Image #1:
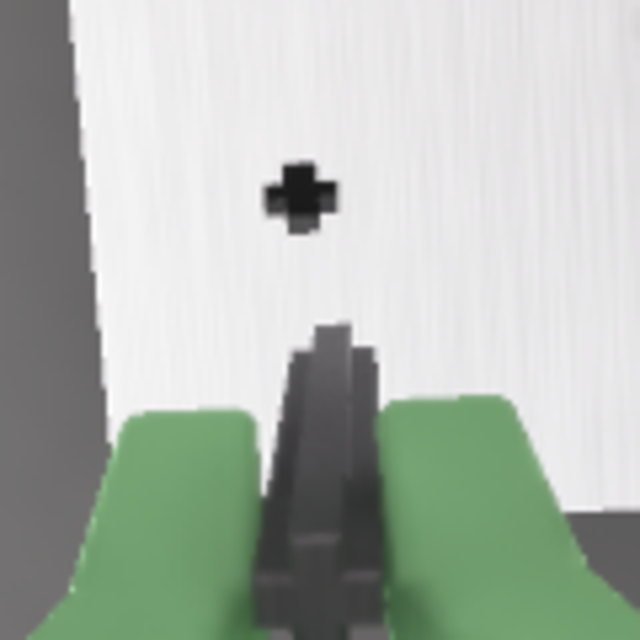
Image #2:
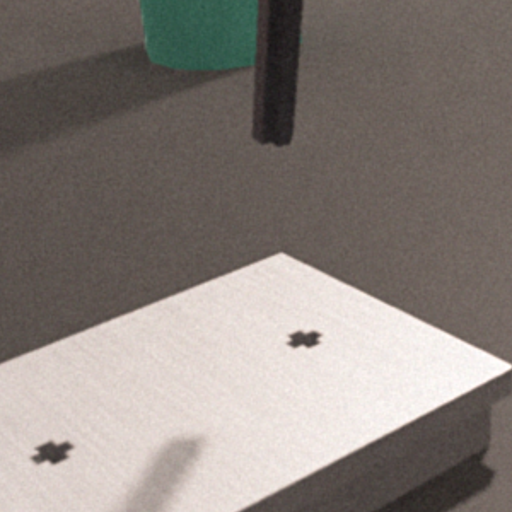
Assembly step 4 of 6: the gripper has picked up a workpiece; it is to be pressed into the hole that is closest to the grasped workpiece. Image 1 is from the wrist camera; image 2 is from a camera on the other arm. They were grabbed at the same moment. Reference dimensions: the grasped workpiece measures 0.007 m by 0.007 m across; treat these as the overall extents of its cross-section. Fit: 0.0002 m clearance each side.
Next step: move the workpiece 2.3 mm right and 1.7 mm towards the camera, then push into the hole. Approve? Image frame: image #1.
No. That move goes the wrong way. Tilt the workpiece's tail end 12° away from the camera, pivoting on its tip. Move the workpiece 2.3 mm left and 1.7 mm towards the camera. Then slide it straight in.
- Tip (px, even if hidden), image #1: [335, 365]
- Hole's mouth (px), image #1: [301, 199]
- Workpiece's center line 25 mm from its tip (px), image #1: [330, 424]
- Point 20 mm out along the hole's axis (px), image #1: [303, 264]
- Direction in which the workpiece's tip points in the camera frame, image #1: [0.07, -0.04, 1.00]
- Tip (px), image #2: [272, 138]
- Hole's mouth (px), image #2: [304, 338]
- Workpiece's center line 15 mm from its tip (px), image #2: [277, 57]
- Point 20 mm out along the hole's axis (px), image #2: [296, 246]
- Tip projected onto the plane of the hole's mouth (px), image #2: [290, 339]
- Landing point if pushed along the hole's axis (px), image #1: [325, 214]
